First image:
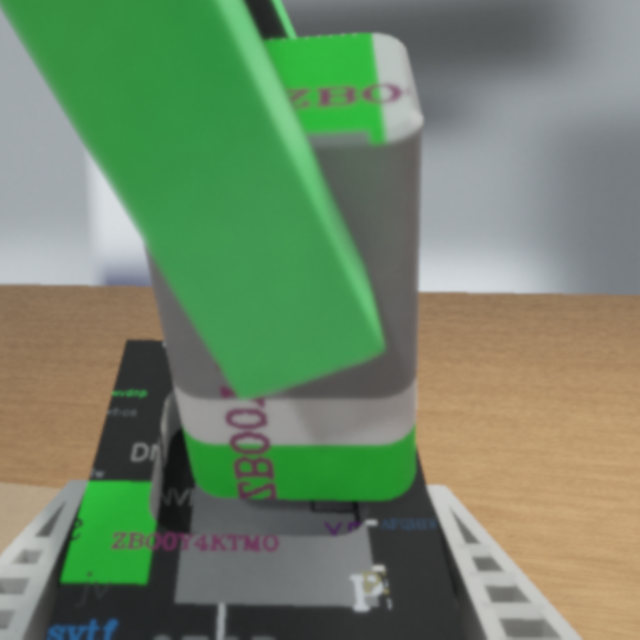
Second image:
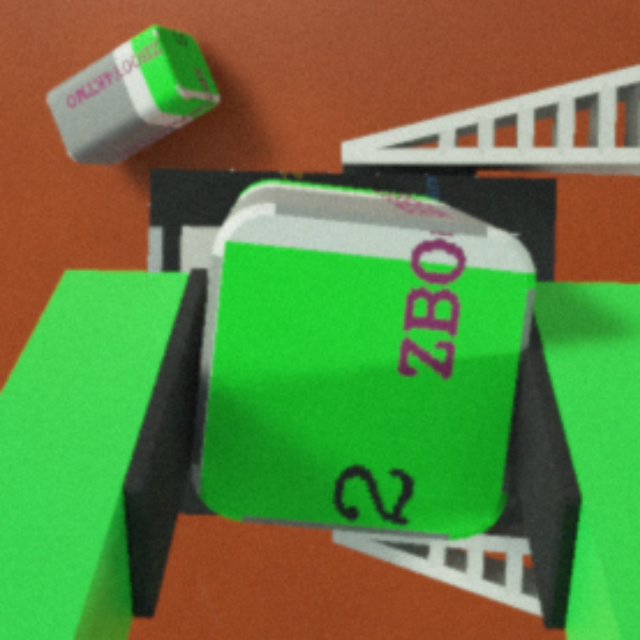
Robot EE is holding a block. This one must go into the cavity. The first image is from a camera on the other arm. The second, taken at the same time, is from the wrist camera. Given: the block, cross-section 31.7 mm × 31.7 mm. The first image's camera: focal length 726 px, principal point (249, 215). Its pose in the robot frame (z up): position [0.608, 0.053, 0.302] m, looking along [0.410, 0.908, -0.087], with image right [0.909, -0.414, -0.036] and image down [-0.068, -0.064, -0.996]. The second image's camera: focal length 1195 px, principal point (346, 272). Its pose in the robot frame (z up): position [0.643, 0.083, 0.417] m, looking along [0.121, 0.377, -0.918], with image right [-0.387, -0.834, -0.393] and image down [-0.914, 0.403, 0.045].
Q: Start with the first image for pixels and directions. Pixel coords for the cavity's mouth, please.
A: (259, 448)
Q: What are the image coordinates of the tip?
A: (305, 416)
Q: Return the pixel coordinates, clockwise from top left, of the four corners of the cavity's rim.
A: (169, 379), (350, 382), (375, 537), (142, 533)
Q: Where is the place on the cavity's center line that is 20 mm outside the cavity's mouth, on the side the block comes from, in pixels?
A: (260, 349)
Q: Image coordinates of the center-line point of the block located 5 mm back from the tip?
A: (302, 393)
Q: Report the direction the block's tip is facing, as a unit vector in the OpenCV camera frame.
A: [0.10, 0.85, 0.52]
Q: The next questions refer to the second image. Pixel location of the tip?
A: (336, 298)
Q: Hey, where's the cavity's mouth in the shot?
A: (334, 343)
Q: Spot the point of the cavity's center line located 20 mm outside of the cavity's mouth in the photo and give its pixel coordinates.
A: (331, 354)
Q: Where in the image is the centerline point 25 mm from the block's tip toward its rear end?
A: (346, 326)
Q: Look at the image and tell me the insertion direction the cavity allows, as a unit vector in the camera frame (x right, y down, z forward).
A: [0.01, -0.01, 1.00]
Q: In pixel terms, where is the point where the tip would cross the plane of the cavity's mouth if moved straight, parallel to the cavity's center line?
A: (337, 296)
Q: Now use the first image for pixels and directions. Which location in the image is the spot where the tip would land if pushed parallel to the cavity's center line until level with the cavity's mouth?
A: (303, 450)
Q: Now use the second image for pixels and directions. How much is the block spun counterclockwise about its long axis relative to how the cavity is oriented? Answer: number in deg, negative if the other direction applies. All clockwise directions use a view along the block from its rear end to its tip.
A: -5
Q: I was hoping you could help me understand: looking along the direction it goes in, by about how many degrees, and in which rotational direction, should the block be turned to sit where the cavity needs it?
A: 5° counterclockwise
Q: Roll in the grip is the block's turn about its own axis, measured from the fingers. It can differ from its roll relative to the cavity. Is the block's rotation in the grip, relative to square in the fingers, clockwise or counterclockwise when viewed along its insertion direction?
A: Clockwise
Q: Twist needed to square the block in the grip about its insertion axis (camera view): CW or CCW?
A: CCW
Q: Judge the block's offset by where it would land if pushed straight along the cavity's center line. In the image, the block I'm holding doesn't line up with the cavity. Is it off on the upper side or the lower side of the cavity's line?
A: upper
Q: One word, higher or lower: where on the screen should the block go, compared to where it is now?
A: lower
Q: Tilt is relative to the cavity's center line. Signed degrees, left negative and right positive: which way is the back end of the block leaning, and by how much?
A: +4°
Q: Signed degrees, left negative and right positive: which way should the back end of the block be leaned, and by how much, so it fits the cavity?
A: -4°
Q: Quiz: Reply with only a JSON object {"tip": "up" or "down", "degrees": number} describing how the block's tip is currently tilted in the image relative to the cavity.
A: {"tip": "up", "degrees": 6}
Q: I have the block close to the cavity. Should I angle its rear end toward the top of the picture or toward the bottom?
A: Top
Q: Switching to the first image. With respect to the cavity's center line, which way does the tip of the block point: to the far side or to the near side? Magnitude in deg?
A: 4° to the far side
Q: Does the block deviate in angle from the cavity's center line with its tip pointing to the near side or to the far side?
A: far side
